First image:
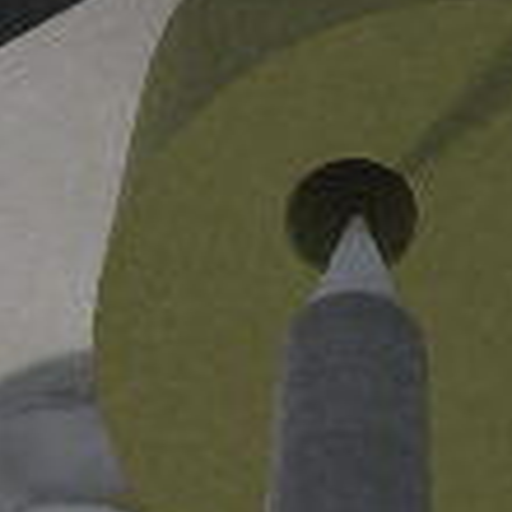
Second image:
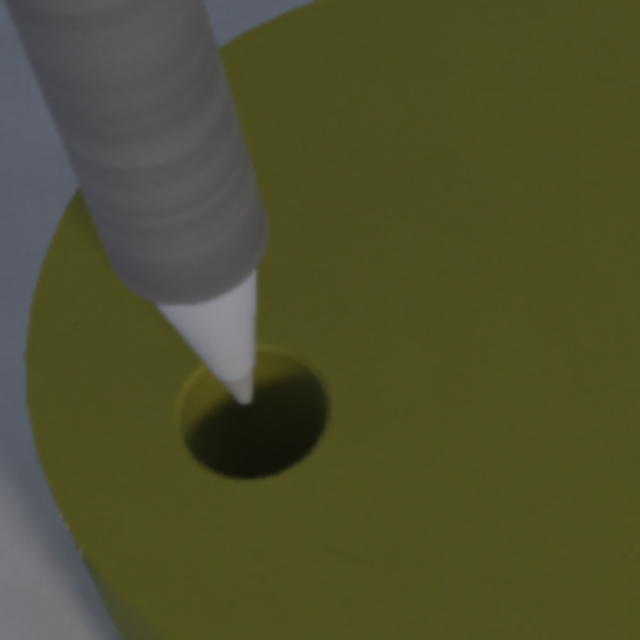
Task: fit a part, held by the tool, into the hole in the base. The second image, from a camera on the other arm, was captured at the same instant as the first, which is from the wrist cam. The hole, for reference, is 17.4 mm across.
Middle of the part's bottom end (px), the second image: (244, 397)
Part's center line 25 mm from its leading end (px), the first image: (355, 314)
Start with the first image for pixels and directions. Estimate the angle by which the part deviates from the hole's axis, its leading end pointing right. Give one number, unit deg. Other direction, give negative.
2
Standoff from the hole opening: 2.0 mm
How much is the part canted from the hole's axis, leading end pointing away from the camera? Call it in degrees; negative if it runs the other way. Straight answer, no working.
0
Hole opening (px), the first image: (354, 219)
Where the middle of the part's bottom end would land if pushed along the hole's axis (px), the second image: (247, 406)
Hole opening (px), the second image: (252, 411)
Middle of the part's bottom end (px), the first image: (358, 220)
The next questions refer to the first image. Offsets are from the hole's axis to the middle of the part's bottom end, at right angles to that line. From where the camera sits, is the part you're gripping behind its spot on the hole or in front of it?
In front
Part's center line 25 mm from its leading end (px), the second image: (204, 284)
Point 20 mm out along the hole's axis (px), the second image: (224, 318)
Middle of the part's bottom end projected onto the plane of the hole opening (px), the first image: (357, 214)
